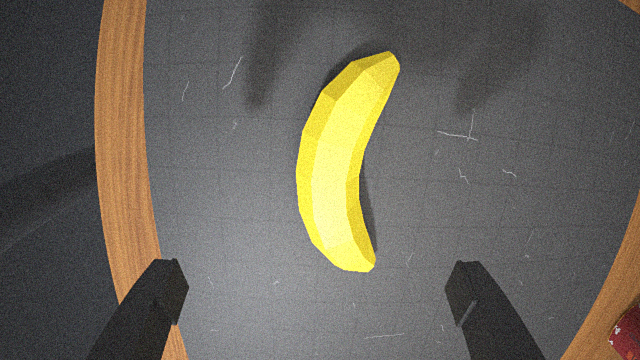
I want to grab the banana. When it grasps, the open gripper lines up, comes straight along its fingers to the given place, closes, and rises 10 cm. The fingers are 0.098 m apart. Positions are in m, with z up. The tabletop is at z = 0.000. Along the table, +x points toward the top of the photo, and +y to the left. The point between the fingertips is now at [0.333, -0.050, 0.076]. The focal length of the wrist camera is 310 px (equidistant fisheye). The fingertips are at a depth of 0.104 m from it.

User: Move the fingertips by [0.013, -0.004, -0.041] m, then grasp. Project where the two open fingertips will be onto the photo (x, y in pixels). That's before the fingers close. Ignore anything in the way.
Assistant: [219, 199] and [430, 200]

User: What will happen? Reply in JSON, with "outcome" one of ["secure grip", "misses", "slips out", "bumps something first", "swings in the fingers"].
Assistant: {"outcome": "misses"}
